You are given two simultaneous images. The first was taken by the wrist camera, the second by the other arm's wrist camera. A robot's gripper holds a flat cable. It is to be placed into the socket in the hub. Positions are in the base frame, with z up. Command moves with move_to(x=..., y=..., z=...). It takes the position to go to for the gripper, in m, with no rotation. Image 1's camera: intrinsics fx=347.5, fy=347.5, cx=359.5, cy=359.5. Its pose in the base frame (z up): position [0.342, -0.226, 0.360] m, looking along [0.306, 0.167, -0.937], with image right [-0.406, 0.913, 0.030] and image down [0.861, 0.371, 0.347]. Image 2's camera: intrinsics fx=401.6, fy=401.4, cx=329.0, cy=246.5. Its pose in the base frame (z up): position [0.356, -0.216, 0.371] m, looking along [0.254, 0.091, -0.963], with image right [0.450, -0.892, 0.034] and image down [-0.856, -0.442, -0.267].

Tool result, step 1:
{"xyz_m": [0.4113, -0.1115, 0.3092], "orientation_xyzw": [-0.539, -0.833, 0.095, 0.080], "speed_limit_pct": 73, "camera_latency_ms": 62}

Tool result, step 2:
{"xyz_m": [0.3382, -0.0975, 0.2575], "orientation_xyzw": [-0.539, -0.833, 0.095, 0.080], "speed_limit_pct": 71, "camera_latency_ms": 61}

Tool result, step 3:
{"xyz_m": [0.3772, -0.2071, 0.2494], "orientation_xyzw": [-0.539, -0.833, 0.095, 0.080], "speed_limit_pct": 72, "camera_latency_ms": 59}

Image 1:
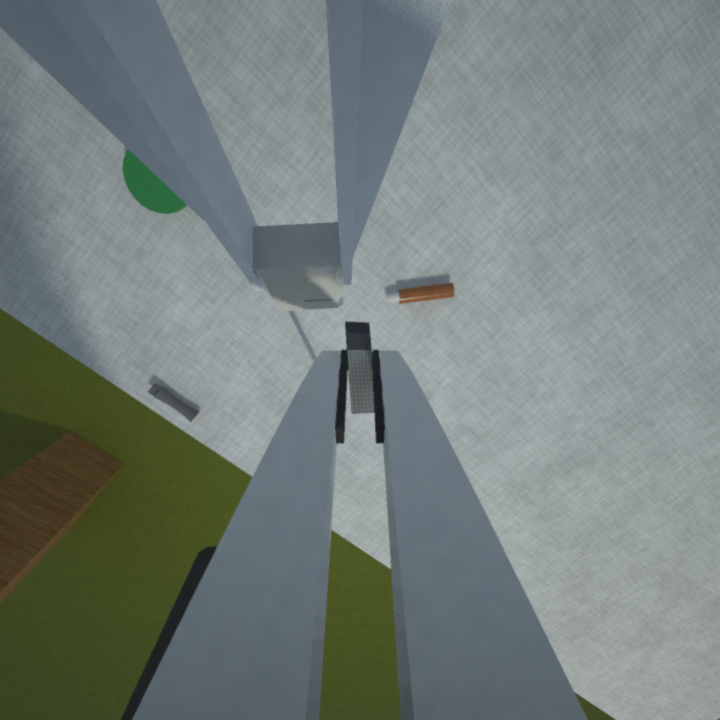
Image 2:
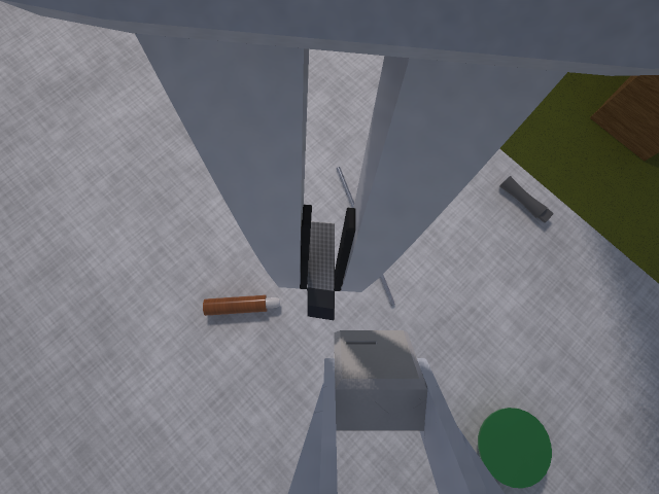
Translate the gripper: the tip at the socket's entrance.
move_to(x=0.3765, y=-0.2221, z=0.2456)

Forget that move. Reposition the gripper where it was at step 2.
move_to(x=0.3382, y=-0.0975, z=0.2575)

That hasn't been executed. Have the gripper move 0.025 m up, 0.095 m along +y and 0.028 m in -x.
move_to(x=0.3492, y=-0.1121, z=0.2744)
